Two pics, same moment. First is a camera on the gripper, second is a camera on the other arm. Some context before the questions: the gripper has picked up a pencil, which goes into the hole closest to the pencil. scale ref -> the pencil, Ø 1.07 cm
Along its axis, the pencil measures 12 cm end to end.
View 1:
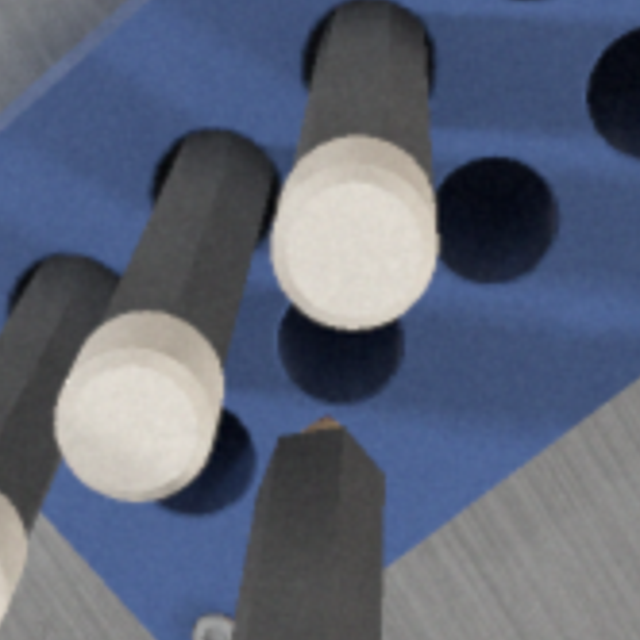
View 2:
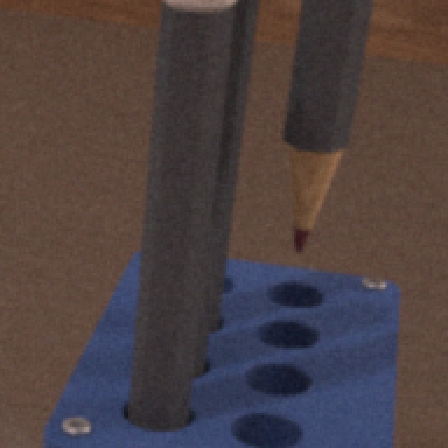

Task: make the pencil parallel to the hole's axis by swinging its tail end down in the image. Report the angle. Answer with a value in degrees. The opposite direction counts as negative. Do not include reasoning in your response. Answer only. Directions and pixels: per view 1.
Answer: 0

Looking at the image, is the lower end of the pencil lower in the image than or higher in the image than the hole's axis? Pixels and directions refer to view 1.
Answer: Lower

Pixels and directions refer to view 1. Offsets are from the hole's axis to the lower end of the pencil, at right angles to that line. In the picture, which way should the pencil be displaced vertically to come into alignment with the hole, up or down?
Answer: Up
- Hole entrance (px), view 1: (339, 343)
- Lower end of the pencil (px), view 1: (327, 421)
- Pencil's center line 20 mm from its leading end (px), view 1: (320, 488)
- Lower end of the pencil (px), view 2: (298, 251)
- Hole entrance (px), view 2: (277, 378)
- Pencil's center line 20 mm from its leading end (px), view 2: (316, 136)
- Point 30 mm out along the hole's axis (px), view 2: (301, 224)
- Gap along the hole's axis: 25.3 mm
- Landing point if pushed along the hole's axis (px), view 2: (277, 380)
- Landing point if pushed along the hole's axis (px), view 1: (334, 349)

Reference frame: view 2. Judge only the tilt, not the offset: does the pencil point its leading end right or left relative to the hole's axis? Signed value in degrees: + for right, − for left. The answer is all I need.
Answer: 0
